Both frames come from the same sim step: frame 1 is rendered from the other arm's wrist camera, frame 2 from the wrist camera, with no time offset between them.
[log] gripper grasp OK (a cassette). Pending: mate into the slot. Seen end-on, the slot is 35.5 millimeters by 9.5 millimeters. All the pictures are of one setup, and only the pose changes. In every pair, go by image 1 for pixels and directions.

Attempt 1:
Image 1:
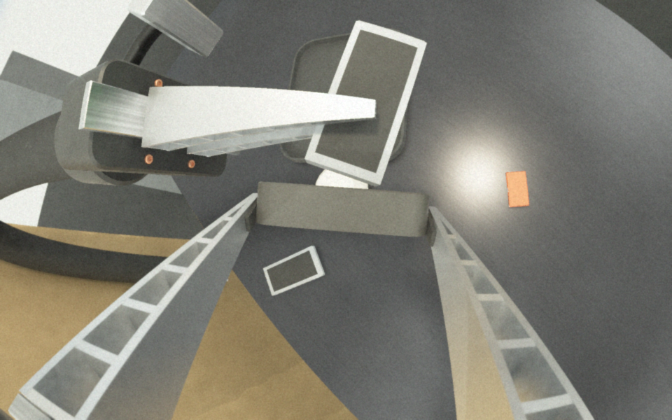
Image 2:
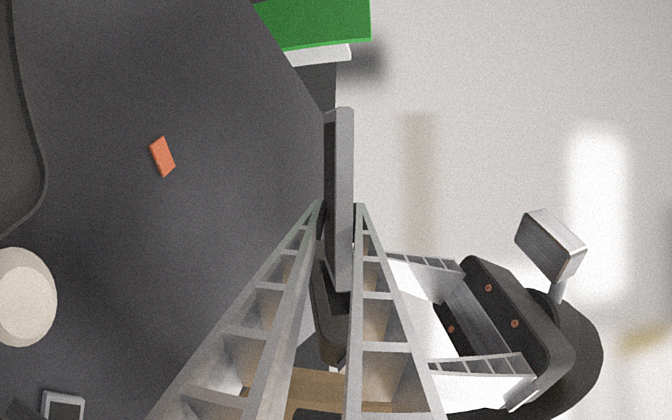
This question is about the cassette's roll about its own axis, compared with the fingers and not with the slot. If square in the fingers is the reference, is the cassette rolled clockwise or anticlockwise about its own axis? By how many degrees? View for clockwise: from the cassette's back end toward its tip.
anticlockwise, 14°
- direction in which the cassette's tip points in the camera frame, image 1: [-0.33, 0.94, 0.09]

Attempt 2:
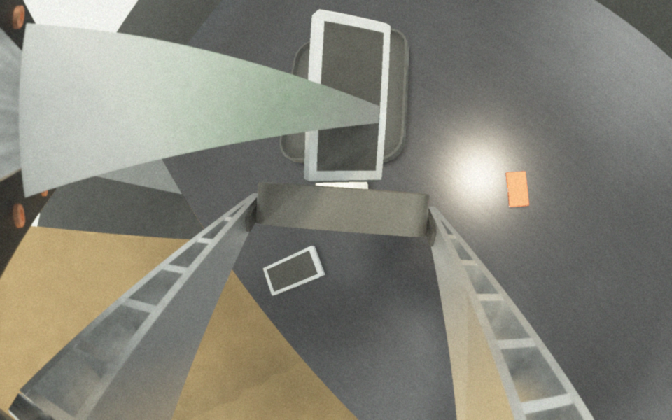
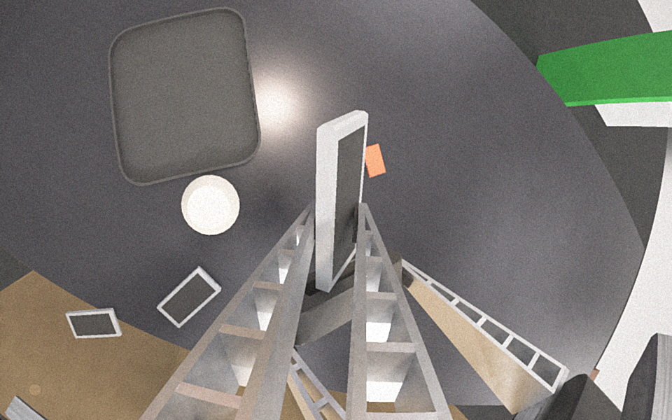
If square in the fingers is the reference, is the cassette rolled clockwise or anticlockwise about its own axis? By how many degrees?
clockwise, 19°
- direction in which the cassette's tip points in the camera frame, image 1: [-0.05, 0.96, 0.27]

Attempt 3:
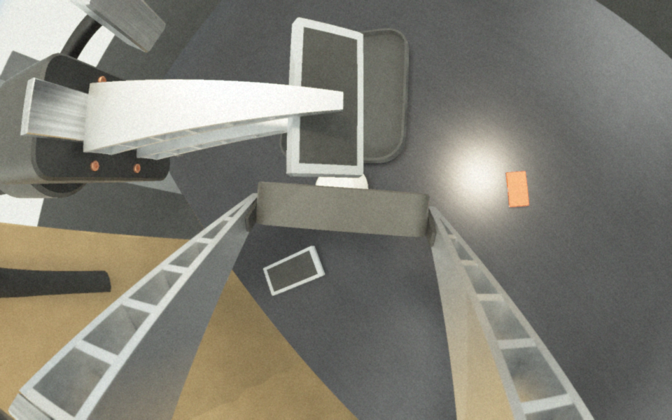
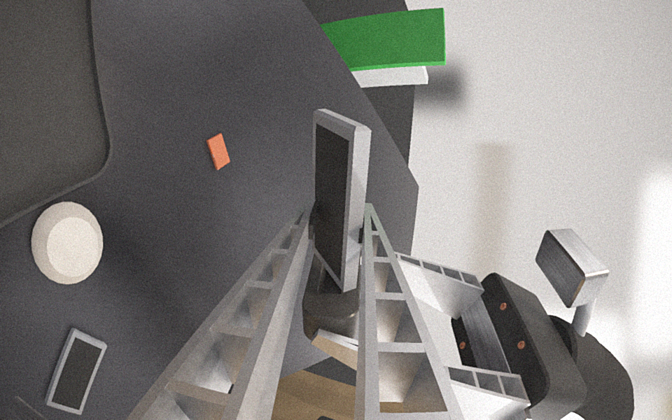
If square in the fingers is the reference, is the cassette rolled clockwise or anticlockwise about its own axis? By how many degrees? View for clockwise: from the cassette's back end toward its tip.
anticlockwise, 32°
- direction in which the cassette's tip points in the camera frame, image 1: [-0.01, 1.00, 0.08]
